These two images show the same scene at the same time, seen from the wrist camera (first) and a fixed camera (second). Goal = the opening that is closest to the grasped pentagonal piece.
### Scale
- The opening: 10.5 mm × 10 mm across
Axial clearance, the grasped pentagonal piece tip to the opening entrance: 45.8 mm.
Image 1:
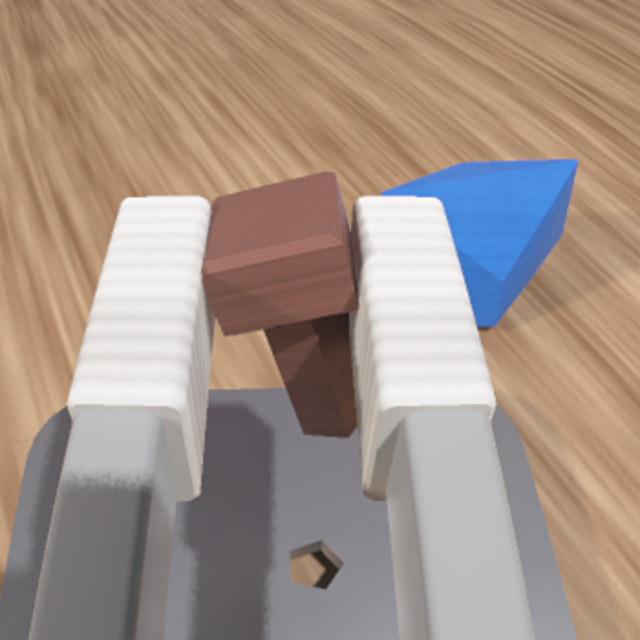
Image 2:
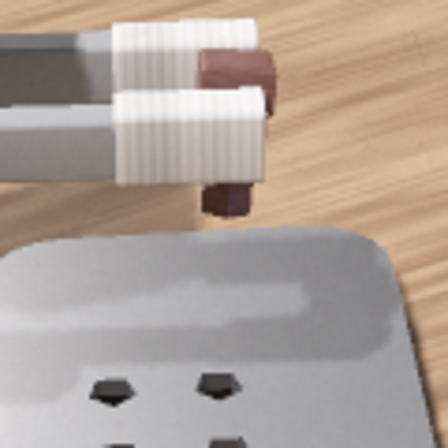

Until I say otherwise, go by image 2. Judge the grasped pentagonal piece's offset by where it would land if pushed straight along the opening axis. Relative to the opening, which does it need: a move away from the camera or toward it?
away
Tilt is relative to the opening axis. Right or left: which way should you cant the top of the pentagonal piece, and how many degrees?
Left, 5 degrees
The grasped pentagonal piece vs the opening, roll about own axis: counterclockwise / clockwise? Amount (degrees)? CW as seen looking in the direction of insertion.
clockwise, 3 degrees
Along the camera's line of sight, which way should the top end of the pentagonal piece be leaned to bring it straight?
Toward the camera
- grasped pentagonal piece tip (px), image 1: (334,411)
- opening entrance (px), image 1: (314,565)
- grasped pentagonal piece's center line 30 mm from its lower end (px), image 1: (274,230)
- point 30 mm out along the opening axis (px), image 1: (322,482)
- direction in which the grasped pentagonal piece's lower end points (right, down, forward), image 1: [0.27, 0.77, 0.58]
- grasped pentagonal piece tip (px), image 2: (225,211)
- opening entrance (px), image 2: (218,385)
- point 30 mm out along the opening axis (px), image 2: (218,271)
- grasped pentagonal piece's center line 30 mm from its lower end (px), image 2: (237,69)
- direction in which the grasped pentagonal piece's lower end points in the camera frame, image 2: [-0.06, 0.90, 0.43]
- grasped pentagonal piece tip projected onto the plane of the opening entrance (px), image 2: (225,388)
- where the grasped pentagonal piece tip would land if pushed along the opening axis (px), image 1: (320,558)
